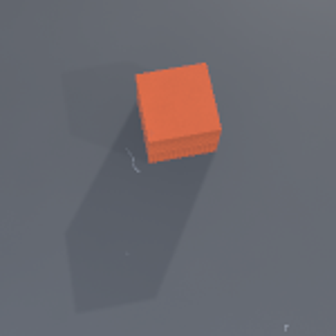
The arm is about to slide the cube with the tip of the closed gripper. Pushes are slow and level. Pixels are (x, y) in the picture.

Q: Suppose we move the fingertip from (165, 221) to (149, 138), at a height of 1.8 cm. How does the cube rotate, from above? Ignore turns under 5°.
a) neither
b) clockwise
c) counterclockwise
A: b
